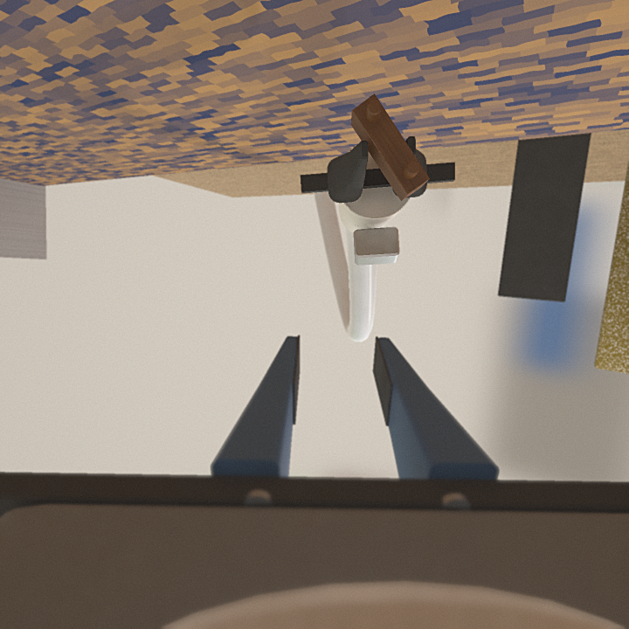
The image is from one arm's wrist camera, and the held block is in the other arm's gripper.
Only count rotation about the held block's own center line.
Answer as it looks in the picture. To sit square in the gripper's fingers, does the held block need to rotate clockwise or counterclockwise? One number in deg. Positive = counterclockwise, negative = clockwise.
-31
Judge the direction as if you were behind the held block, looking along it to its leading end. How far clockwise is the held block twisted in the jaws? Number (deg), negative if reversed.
+31
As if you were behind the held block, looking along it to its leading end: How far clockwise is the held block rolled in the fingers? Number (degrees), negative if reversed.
+31
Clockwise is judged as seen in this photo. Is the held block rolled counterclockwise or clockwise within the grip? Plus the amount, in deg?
31° counterclockwise
